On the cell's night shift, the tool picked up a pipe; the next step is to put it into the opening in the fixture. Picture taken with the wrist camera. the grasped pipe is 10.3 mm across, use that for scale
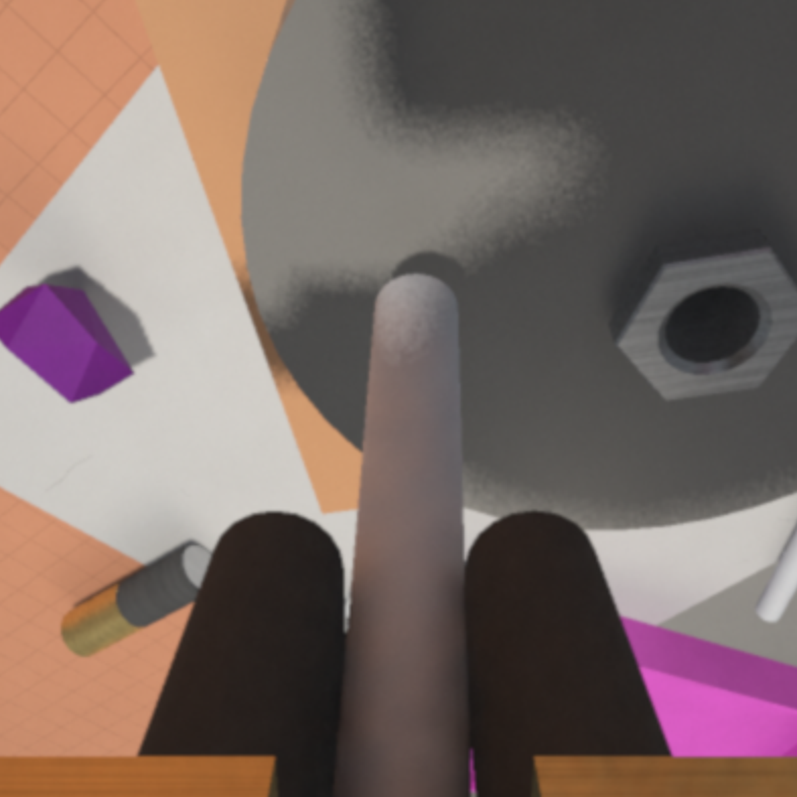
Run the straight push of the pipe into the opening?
No. Shift the pipe 36 mm to the right and 20 mm away from the viewer. Then push it straight in.
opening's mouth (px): [714, 331]
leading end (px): [416, 309]
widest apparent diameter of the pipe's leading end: 82 px
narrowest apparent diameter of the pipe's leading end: 68 px
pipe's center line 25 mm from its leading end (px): [412, 446]
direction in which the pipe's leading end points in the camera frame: [0.03, -0.67, 0.74]
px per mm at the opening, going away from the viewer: 5.8
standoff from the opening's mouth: 6 mm
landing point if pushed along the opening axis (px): [415, 281]
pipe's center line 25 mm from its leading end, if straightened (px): [418, 443]
